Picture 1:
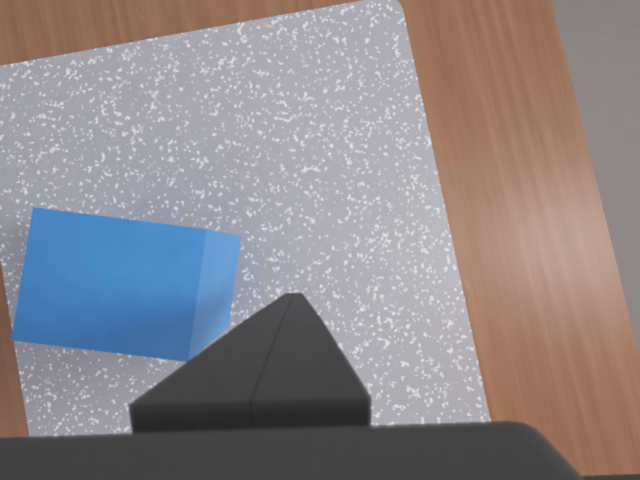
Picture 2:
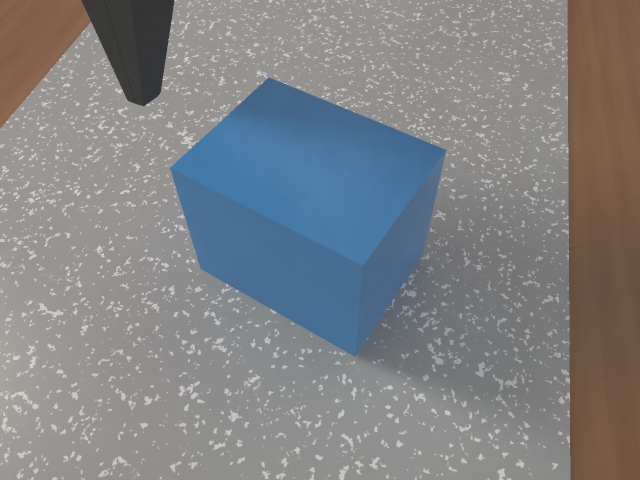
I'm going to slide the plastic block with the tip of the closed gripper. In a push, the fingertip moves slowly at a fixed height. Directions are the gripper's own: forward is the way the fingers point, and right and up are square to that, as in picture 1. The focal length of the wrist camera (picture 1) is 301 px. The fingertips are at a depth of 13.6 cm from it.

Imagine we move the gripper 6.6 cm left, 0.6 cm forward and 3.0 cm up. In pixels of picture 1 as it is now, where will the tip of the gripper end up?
(147, 238)

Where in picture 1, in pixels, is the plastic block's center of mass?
(149, 277)

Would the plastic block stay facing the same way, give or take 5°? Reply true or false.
false

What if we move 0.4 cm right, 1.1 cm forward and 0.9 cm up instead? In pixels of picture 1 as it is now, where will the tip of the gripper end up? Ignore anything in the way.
(303, 276)

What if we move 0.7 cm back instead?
(293, 309)
